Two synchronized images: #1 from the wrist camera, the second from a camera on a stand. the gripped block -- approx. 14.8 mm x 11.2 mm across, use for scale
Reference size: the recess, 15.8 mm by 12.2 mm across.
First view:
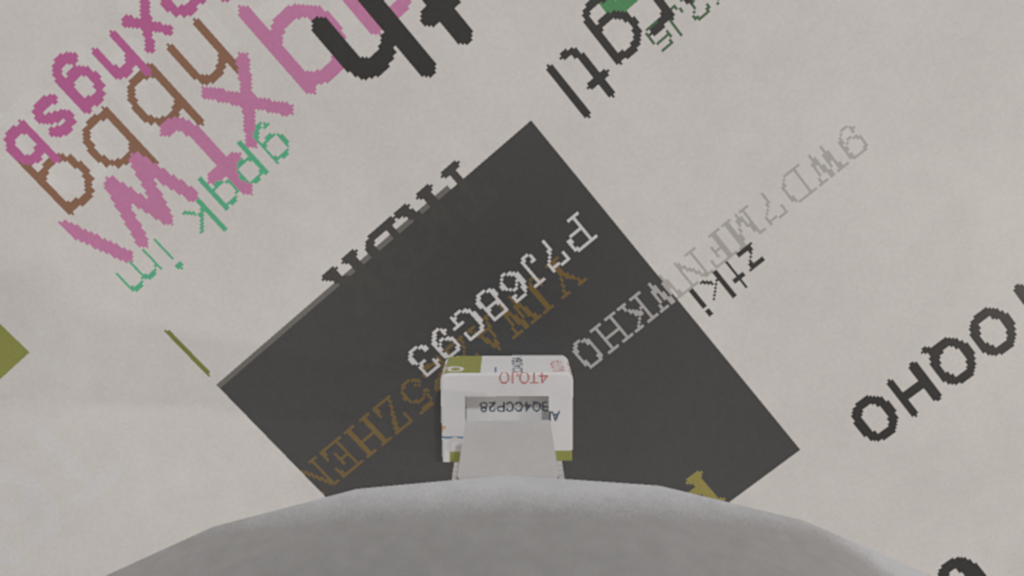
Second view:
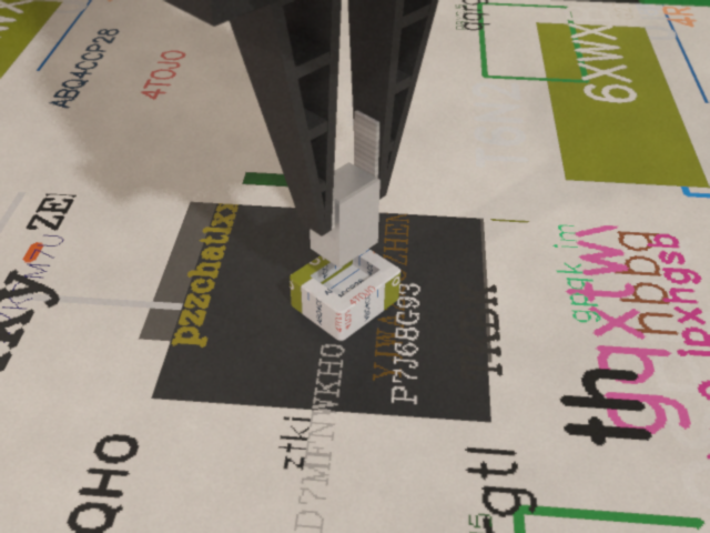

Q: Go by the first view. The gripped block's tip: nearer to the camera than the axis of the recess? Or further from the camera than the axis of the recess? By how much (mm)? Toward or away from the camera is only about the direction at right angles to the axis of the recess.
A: 0.2 mm further
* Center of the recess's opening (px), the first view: (507,426)
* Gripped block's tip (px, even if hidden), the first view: (507,449)
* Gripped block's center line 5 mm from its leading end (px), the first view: (508,461)
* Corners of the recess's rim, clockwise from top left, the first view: (464,396), (548,395), (548,456), (466,457)
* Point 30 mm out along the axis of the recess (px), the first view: (507,505)
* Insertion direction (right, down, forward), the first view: [0.00, -0.20, 0.98]
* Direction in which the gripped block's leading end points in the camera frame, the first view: [0.00, -0.20, 0.98]
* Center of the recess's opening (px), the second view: (345,272)
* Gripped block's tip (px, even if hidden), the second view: (344,247)
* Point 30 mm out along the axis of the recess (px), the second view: (345,186)
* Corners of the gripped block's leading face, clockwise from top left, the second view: (313,250), (348,227), (374,243), (339,267)
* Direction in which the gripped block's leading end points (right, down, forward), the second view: [-0.01, 0.74, 0.67]
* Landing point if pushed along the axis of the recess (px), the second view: (344,272)
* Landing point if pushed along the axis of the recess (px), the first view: (507,427)

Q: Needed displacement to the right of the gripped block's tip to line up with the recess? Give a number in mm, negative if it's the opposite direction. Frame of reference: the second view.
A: 0.3
